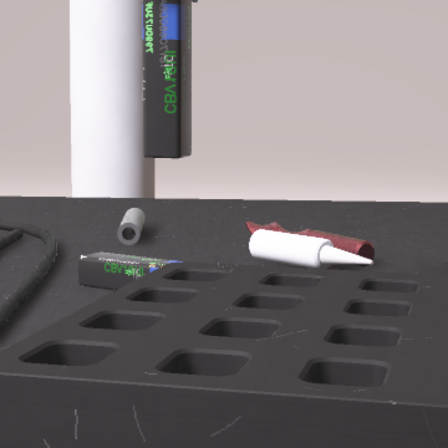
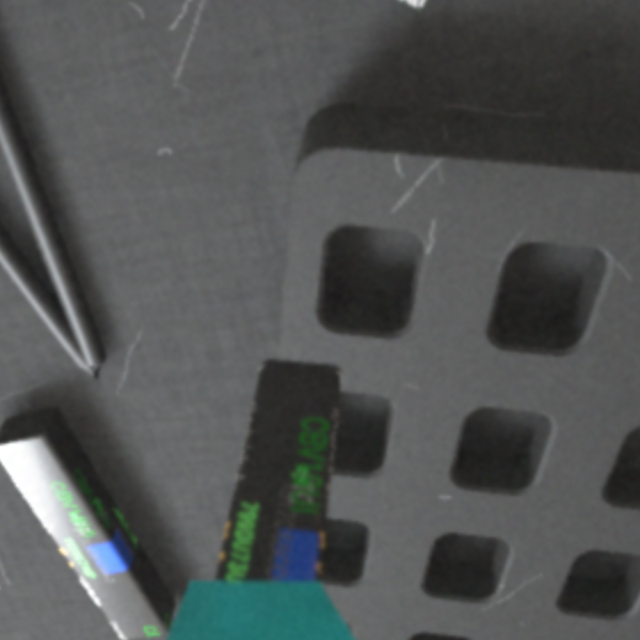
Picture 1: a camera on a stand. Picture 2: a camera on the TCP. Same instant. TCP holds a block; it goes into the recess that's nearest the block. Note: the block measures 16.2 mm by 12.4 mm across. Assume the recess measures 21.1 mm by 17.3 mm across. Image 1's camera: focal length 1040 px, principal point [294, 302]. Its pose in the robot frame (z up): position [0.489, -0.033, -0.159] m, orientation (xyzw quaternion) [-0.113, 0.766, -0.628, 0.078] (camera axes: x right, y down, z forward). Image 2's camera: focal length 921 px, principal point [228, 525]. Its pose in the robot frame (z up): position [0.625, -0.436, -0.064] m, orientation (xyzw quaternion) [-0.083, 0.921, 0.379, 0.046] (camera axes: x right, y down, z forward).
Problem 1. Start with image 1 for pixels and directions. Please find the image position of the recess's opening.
[196, 274]
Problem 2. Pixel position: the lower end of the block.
[167, 156]
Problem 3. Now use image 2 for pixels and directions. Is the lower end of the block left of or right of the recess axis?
left
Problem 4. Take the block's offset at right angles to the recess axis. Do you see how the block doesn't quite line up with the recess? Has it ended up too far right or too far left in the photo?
It's ended up too far left.
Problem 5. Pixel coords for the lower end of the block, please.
[298, 403]
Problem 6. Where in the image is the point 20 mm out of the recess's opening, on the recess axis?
[365, 342]
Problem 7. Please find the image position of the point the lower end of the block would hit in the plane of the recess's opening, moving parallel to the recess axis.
[318, 280]
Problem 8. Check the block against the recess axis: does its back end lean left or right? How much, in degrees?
0°
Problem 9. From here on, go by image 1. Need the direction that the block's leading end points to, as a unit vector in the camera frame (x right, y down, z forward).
[-0.02, 0.98, 0.20]
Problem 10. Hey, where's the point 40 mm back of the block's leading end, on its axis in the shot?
[167, 29]
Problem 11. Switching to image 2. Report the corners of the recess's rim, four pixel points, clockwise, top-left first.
[329, 225], [427, 234], [408, 337], [318, 328]
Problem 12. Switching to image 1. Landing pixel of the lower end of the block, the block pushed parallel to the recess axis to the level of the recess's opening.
[167, 273]
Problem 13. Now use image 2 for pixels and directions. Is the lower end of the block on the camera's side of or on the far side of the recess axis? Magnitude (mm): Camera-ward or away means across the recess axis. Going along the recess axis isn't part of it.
far side, 0.3 mm
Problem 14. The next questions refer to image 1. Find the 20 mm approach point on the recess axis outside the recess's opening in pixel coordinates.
[196, 214]
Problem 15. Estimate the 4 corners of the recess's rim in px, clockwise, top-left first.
[161, 278], [180, 268], [229, 270], [213, 281]
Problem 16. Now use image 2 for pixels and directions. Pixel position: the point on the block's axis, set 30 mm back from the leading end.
[277, 537]
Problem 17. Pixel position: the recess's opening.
[370, 283]
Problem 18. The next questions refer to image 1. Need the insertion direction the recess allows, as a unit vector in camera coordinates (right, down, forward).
[-0.02, 0.98, 0.20]
